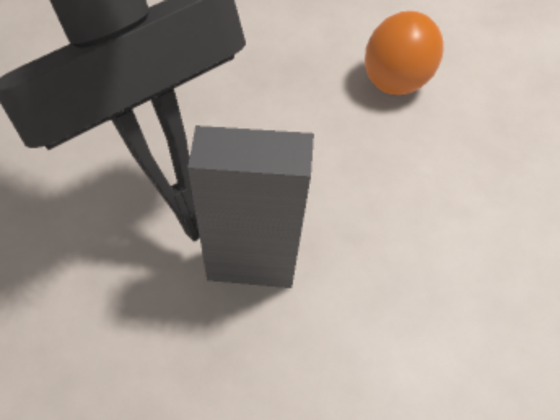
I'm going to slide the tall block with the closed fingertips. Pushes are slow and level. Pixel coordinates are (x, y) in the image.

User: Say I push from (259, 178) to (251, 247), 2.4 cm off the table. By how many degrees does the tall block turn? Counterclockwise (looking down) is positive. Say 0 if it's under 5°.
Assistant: 0
